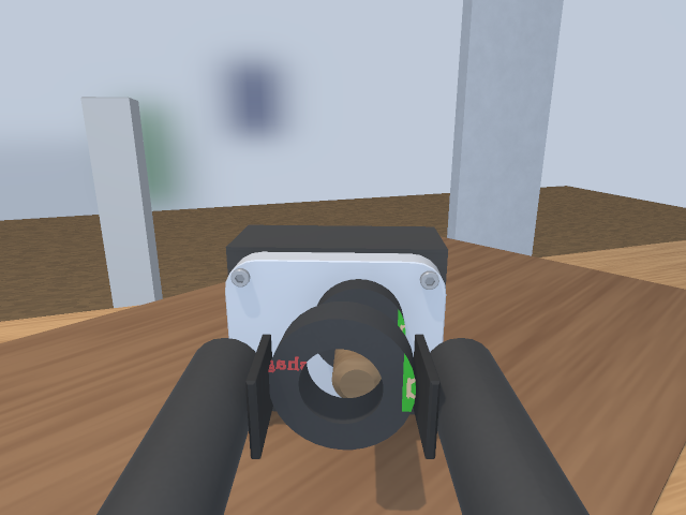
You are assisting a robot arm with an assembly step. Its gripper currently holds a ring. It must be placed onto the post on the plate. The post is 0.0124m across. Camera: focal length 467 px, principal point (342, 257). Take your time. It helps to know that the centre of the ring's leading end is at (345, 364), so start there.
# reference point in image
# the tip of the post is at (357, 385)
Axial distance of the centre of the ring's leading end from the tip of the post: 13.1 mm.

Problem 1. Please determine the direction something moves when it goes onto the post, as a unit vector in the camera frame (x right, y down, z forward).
[0.04, -0.30, 0.95]
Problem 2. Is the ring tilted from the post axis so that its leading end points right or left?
Right
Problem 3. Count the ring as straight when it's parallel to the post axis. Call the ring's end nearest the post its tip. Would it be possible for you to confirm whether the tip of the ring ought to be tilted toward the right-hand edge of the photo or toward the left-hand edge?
It ought to be tilted toward the left-hand edge.
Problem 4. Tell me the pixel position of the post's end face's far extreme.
(356, 400)
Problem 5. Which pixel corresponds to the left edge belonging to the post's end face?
(339, 384)
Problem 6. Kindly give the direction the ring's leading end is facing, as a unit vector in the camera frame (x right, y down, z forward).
[0.11, -0.29, 0.95]
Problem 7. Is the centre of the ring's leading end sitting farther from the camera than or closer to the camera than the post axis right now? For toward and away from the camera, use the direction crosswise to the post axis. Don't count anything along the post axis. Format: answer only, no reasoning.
Closer
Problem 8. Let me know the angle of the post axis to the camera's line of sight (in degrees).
32°
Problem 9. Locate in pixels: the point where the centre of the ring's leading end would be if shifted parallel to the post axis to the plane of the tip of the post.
(347, 334)
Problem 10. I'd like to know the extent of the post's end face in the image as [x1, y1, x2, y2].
[339, 369, 374, 400]
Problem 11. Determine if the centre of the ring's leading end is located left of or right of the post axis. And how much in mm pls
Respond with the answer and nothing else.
Left, 3 mm
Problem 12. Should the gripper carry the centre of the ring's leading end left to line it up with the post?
No
